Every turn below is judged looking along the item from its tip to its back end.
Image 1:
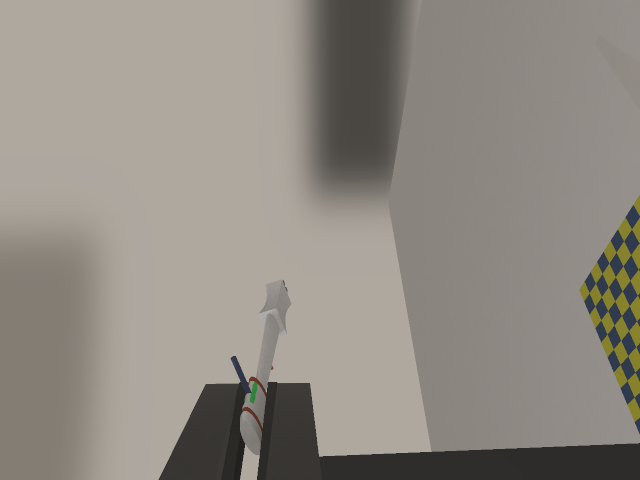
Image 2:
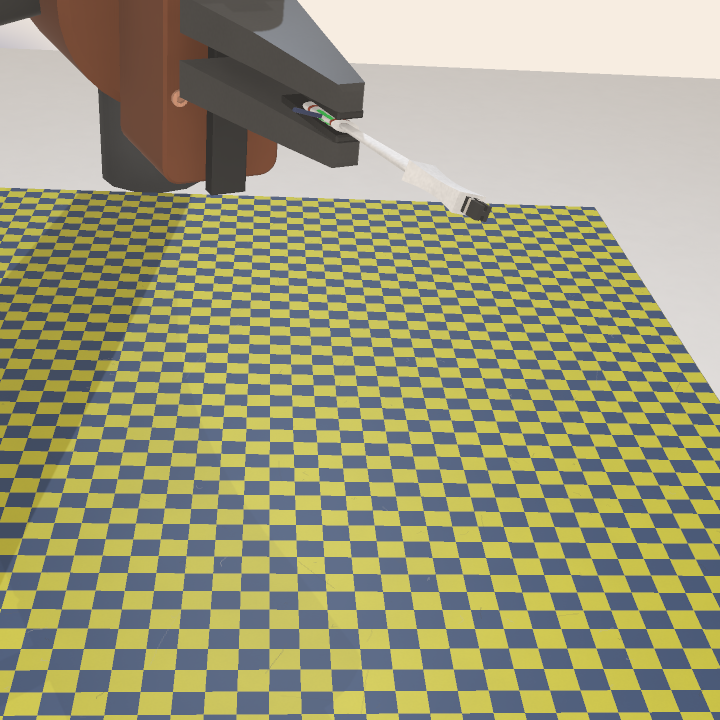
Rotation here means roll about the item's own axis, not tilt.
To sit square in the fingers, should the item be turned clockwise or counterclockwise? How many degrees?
Counterclockwise, 18 degrees

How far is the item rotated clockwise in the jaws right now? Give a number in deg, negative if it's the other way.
18

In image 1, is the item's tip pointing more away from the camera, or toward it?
Away
